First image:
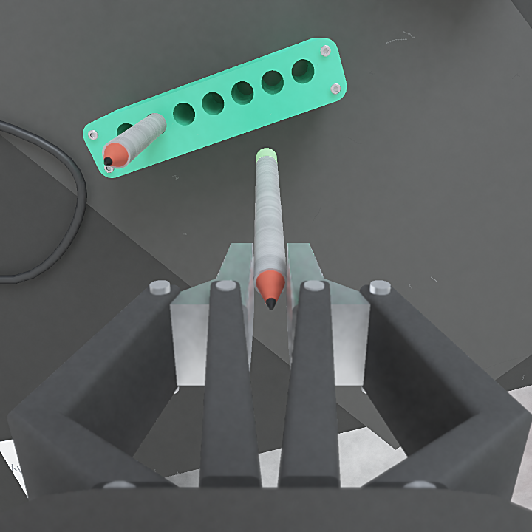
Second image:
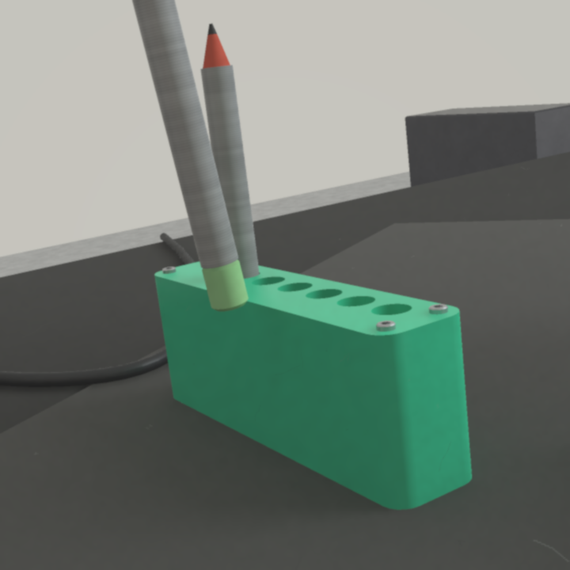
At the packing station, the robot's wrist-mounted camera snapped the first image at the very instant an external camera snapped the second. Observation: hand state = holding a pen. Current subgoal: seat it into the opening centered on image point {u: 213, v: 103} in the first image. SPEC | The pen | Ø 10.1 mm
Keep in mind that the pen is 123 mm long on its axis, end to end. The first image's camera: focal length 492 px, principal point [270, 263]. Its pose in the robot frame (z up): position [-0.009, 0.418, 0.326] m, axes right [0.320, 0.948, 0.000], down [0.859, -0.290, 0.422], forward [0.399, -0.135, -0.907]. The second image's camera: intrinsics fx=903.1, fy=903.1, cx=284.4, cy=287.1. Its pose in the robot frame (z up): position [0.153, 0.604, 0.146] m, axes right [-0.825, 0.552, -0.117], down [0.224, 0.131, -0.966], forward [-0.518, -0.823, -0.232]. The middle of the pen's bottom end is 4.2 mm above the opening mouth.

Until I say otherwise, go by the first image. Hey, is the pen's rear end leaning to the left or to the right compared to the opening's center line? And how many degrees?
1° right
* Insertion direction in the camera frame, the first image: [0.00, -0.42, 0.91]
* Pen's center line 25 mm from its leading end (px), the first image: [267, 176]
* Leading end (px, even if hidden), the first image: [266, 157]
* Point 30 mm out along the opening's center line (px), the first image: [205, 112]
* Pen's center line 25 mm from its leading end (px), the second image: [207, 215]
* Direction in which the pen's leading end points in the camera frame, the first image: [-0.02, -0.52, 0.85]

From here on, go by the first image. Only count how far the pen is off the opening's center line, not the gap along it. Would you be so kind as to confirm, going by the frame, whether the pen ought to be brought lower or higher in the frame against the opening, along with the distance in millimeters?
Higher, 25 mm

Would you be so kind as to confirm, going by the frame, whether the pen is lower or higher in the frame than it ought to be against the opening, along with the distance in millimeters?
Lower, 25 mm
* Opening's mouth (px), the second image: [294, 287]
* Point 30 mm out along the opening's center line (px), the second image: [283, 187]

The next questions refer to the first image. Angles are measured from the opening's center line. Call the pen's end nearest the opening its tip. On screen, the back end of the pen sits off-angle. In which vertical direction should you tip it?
Up

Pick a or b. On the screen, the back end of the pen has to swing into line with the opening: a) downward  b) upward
b
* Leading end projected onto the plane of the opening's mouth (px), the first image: [266, 155]
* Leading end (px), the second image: [230, 305]
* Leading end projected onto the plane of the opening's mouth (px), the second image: [232, 321]
